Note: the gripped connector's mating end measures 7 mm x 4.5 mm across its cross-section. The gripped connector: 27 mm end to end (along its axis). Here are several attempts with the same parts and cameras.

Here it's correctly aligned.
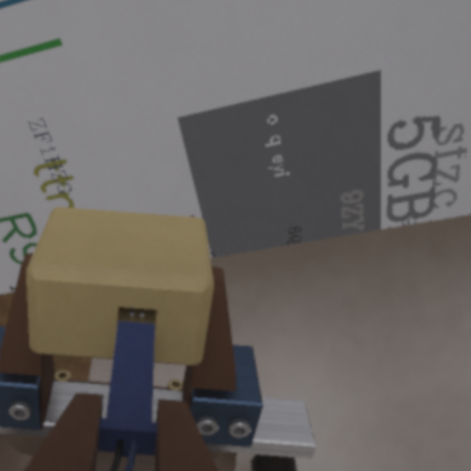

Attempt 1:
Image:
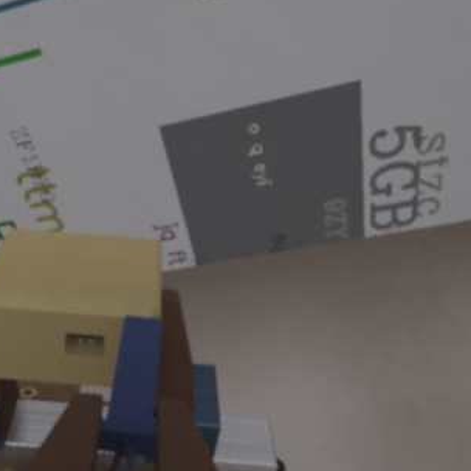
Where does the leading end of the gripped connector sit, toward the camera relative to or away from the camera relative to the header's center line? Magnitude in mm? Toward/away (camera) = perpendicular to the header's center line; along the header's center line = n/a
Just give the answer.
7.0 mm toward
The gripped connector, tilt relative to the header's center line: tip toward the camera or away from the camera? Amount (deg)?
4° toward

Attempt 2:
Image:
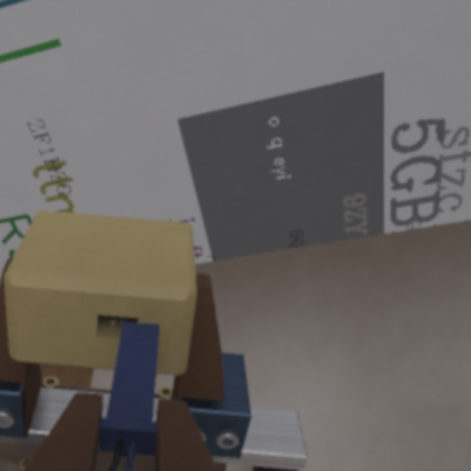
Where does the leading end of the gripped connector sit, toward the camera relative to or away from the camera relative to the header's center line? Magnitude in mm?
0.1 mm away
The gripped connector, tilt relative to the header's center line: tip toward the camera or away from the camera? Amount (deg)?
0°

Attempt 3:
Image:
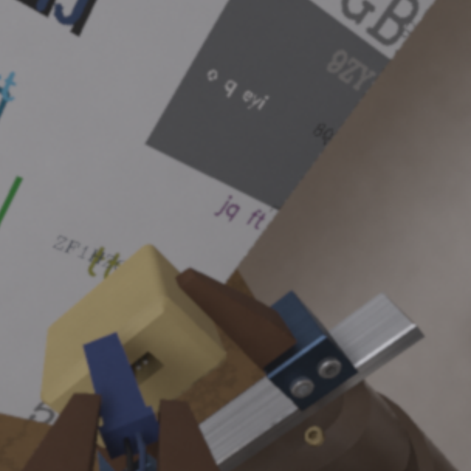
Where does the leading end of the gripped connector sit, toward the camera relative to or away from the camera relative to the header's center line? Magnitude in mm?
9.9 mm toward
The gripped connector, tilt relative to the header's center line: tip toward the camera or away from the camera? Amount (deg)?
4° away

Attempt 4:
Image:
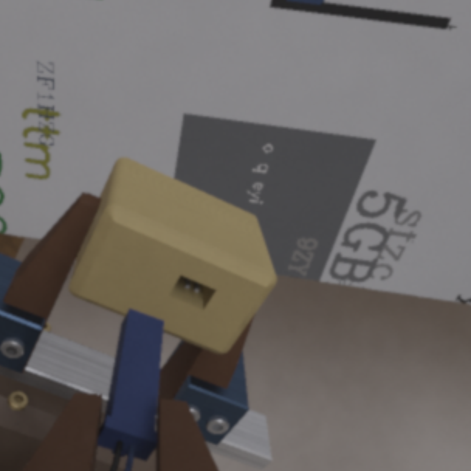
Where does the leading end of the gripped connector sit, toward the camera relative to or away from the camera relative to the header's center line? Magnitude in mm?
2.6 mm away
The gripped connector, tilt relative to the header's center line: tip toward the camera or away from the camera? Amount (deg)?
6° toward
